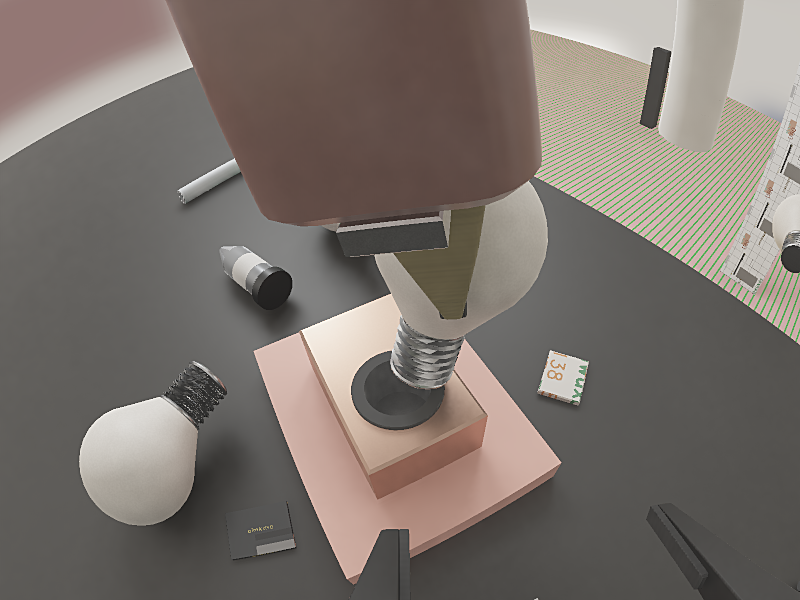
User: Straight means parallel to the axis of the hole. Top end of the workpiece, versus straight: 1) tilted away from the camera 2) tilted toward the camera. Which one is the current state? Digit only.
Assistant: 1
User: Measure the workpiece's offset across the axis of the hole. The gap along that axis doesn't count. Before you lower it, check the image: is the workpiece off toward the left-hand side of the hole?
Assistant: No
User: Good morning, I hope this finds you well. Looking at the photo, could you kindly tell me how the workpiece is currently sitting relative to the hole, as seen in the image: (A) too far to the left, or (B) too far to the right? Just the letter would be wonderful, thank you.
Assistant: B
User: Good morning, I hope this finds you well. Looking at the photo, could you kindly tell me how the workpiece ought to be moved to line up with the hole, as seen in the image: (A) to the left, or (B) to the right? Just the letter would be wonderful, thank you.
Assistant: A
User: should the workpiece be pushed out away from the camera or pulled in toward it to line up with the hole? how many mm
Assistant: pulled in toward the camera, 3 mm
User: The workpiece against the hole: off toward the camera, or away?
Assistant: away
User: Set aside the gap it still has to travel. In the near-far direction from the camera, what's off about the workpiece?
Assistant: It's too far from the camera.
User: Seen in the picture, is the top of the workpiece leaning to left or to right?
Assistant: right
